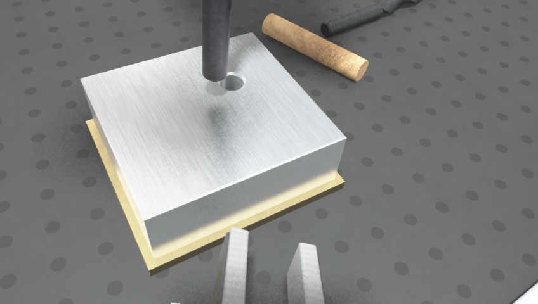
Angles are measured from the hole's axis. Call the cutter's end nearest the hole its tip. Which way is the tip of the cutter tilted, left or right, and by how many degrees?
Left, 3 degrees

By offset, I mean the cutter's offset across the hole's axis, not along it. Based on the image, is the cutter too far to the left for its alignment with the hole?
Yes

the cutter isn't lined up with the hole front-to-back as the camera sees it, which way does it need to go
back, away from the camera

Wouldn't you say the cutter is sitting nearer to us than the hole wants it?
Yes

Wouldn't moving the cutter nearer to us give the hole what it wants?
No
